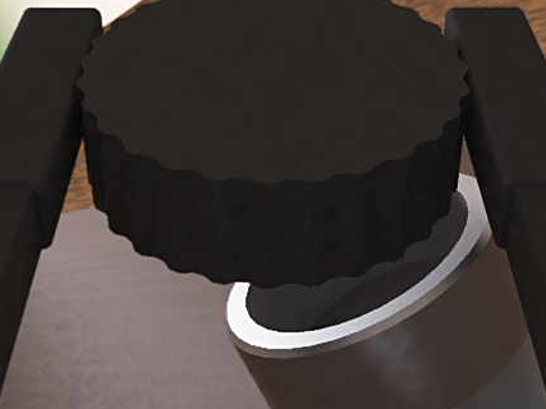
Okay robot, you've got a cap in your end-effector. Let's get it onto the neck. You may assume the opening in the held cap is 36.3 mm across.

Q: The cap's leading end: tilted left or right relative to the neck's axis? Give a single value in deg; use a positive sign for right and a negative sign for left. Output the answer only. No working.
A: -23
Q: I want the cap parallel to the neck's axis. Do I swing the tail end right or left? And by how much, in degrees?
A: 23° left
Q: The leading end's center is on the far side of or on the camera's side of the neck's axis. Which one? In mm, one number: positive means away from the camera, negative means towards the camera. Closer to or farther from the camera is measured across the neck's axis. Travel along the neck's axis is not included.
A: 0.7
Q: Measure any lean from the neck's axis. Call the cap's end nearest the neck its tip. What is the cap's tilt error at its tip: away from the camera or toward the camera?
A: The tip is off by 21° away from the camera.
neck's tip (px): (354, 251)
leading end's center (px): (273, 158)
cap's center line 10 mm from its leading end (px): (273, 83)
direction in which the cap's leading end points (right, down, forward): [0.00, 0.86, 0.50]
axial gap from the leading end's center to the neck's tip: 14.4 mm
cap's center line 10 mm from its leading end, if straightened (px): (232, 82)
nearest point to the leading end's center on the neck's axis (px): (299, 146)
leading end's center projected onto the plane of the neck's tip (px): (328, 261)
